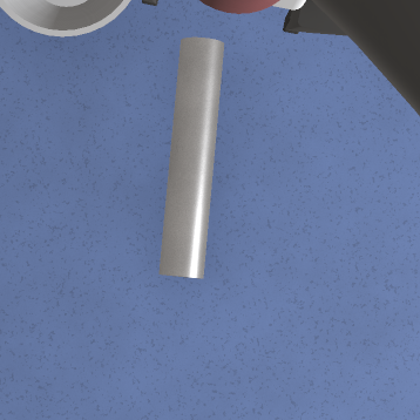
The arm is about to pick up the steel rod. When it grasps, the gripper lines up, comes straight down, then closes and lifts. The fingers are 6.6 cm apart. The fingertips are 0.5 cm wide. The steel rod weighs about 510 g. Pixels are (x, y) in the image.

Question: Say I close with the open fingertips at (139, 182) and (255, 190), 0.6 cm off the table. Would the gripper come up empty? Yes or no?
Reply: No
